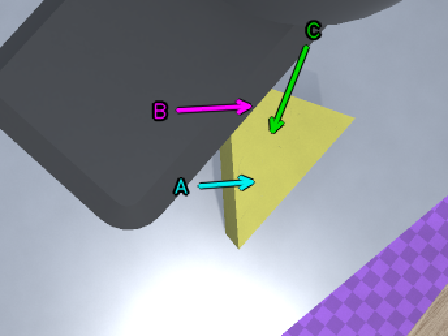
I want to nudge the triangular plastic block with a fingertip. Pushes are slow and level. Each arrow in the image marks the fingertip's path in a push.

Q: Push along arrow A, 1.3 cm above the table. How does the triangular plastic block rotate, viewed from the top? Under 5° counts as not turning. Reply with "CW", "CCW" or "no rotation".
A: CCW
